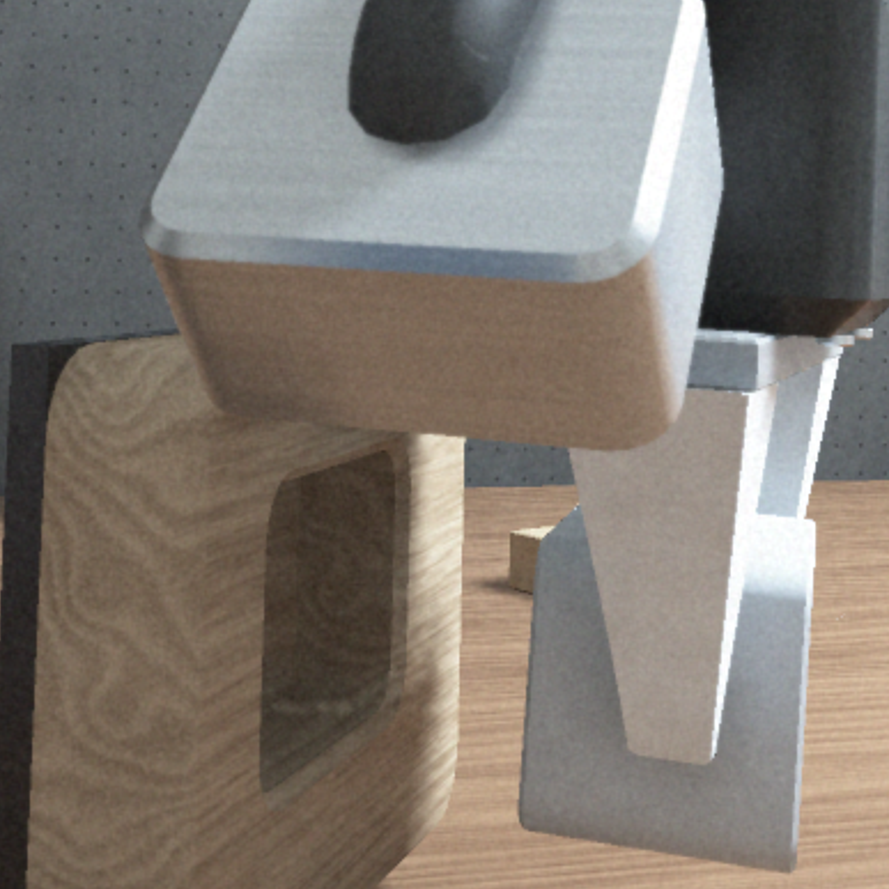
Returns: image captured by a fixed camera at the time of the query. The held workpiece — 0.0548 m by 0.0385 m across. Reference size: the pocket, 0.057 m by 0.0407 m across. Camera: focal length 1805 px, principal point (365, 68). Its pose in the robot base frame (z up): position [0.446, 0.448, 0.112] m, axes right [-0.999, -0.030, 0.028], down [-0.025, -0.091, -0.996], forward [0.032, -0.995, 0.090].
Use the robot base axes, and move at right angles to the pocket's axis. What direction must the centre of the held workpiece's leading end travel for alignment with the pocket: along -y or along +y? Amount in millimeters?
8.1 mm +y
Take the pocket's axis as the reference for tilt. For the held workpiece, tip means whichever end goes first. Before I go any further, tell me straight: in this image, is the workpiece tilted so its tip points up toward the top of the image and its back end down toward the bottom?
Yes
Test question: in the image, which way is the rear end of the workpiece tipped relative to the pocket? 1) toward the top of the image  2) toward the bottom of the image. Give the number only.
2
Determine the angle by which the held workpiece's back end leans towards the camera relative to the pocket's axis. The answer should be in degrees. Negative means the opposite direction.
-5.7
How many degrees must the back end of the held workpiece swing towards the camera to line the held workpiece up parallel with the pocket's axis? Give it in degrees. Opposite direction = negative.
5.7
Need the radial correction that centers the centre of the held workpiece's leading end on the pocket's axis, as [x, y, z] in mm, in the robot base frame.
[2.6, 8.1, 4.2]
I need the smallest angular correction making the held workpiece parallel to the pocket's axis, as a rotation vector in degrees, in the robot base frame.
[1, 3, -5]
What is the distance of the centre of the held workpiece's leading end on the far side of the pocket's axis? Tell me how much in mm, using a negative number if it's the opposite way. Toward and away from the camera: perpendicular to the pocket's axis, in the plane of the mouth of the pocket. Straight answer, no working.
9.2
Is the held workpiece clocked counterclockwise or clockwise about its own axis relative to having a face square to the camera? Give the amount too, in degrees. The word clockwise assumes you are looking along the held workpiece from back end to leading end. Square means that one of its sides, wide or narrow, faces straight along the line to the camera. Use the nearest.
12.0° counterclockwise
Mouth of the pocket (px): (343, 607)
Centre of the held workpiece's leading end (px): (556, 646)
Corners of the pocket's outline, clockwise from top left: (273, 490), (408, 446), (401, 704), (263, 808)
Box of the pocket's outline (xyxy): [263, 446, 408, 808]
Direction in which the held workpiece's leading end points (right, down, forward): [-0.97, -0.06, 0.25]
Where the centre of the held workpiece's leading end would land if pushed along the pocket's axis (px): (362, 625)
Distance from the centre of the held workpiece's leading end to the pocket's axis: 9.4 mm
